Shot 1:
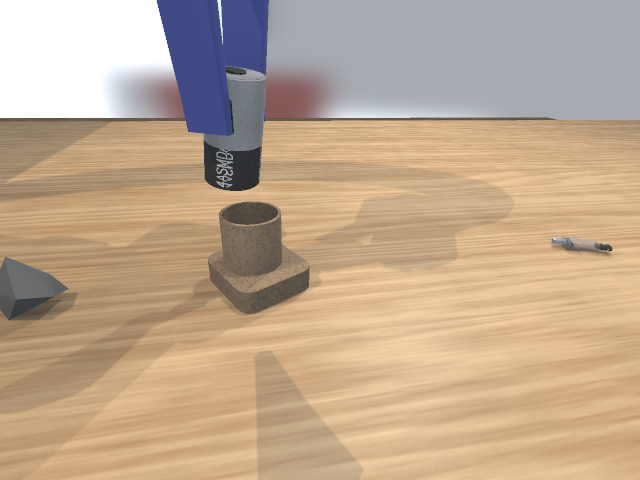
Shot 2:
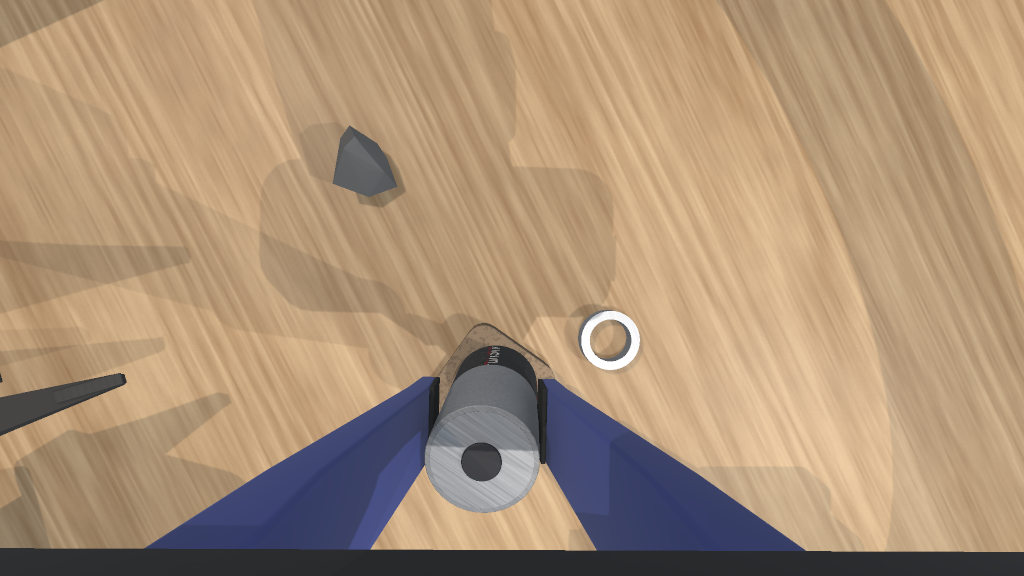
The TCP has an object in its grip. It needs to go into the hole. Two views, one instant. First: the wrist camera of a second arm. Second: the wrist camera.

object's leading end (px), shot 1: (232, 178)
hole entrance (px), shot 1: (250, 212)
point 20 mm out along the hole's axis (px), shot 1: (248, 182)
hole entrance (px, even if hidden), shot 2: (489, 401)
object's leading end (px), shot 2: (496, 384)
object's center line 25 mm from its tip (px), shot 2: (491, 409)
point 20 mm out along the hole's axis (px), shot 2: (489, 413)
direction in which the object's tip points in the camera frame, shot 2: [0.04, -0.16, 0.99]
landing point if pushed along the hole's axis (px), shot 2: (495, 374)
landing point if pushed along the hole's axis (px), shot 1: (235, 208)
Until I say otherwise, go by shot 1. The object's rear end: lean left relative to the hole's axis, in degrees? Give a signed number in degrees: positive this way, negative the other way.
-6
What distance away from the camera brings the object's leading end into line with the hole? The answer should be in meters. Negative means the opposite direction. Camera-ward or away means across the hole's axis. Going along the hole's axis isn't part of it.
-0.0078
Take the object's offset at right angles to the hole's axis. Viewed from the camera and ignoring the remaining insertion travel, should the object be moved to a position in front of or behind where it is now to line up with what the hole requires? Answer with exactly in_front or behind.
in_front
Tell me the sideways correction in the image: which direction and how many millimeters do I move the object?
Right, 9.3 mm
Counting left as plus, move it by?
-9.3 mm
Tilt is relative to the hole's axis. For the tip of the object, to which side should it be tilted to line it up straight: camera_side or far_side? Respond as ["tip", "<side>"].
["tip", "camera_side"]
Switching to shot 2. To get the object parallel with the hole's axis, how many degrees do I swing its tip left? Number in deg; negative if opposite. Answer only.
+4
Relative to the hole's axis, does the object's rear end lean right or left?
left
